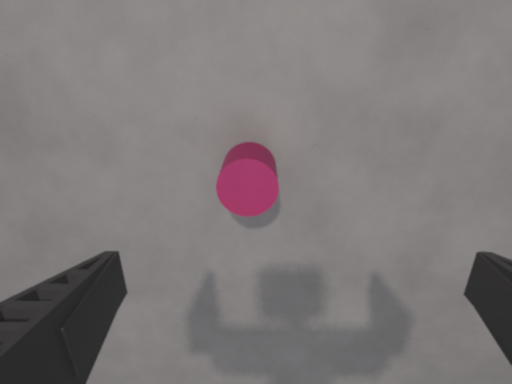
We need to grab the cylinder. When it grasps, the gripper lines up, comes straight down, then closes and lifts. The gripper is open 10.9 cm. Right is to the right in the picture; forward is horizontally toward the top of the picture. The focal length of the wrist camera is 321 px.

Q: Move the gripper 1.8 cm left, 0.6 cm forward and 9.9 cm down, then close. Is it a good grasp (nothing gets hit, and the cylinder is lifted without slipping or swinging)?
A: Yes

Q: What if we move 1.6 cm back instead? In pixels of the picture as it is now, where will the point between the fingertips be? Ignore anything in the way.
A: (292, 311)

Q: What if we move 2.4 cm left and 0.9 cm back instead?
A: (219, 295)

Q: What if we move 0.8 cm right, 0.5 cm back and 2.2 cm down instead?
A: (308, 248)

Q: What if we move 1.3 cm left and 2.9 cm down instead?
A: (256, 226)

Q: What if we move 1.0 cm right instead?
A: (325, 273)
